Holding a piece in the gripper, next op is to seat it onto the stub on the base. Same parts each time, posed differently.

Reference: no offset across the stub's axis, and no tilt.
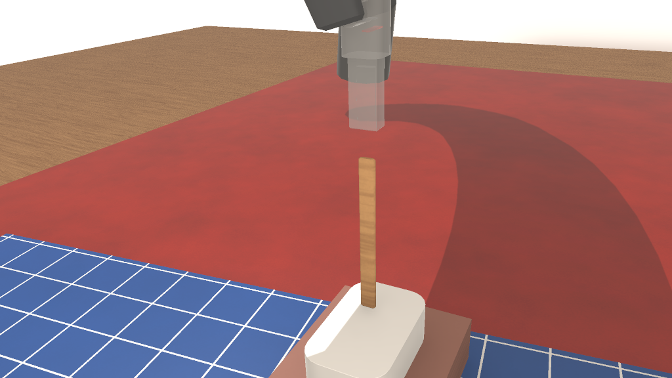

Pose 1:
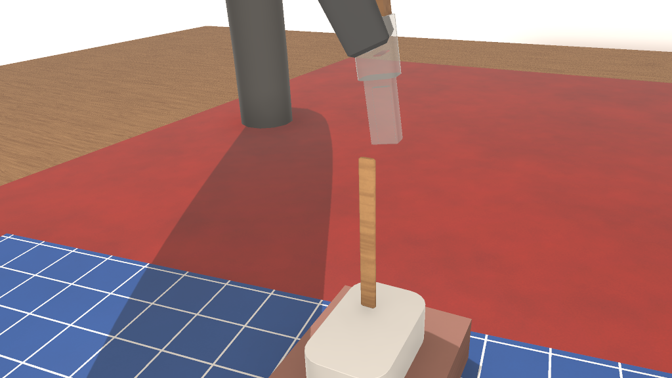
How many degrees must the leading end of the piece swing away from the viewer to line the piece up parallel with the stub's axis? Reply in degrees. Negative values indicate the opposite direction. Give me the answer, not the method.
3.7
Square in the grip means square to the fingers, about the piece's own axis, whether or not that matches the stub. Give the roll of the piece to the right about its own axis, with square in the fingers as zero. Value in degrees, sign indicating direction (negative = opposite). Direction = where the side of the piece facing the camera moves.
-12.4
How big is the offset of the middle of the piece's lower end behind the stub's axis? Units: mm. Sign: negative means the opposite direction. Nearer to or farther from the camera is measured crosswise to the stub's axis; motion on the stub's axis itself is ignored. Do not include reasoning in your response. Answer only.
13.8
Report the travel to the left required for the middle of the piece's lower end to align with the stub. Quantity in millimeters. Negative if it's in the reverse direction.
7.1
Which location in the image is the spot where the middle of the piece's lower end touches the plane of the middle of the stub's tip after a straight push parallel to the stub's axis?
(387, 144)

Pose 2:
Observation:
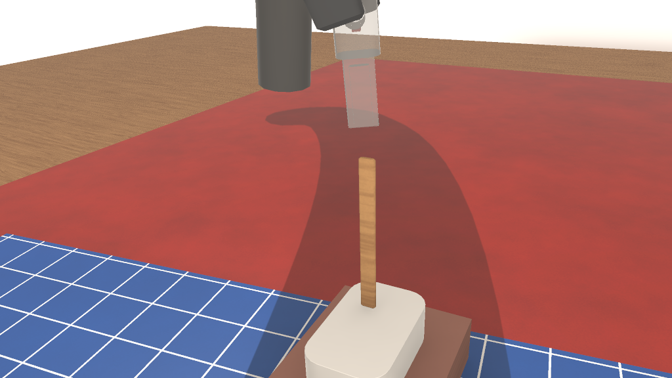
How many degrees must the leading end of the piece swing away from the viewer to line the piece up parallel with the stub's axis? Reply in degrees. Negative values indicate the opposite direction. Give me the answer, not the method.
-2.5
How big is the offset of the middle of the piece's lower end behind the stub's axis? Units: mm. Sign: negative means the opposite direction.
3.1
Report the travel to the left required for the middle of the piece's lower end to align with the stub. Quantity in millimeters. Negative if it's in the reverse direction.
-1.0
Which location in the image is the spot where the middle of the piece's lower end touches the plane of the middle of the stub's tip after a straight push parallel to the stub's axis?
(364, 154)

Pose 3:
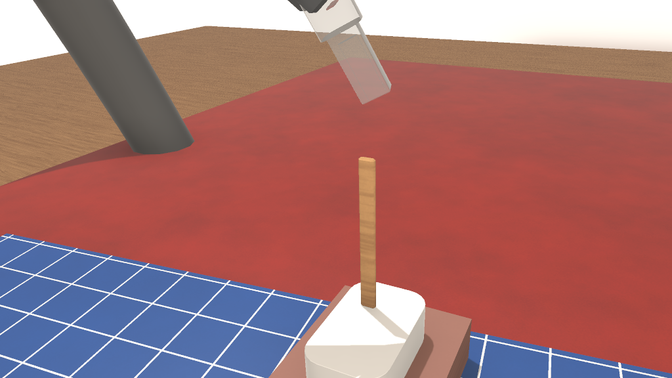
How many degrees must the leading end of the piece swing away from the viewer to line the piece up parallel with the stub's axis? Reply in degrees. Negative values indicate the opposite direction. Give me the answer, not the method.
-2.5
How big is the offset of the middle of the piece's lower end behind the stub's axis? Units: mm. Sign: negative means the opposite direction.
-0.2
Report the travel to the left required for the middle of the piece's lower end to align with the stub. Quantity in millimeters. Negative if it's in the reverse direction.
3.5
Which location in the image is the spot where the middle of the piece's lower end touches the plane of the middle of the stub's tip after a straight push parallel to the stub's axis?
(377, 158)

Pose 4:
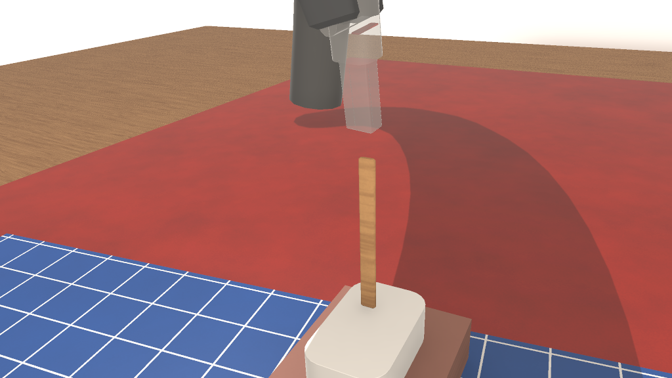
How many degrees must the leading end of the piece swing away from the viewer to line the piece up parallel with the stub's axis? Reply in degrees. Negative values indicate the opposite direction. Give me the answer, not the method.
-7.8
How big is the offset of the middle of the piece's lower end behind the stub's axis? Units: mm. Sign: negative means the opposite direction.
-2.1
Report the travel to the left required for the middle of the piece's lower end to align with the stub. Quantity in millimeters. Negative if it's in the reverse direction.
-0.8
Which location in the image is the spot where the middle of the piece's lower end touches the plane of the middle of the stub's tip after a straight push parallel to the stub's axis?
(364, 160)

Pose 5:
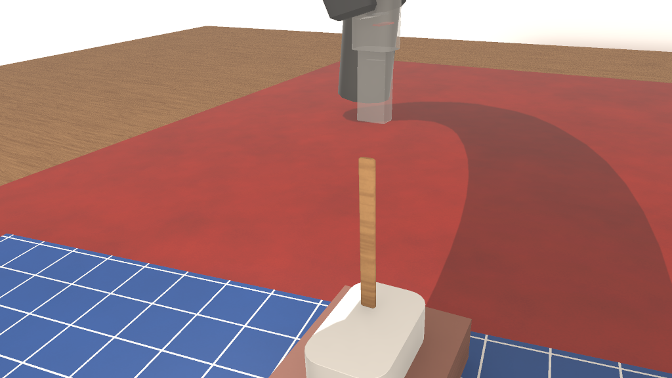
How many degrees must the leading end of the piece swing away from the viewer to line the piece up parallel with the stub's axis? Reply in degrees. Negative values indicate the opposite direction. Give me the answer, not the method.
2.3
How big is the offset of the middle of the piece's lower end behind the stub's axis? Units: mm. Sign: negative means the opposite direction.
4.2
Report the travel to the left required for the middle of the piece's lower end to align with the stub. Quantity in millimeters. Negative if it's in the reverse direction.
2.6
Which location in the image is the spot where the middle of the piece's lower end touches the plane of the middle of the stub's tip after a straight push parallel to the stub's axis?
(374, 153)
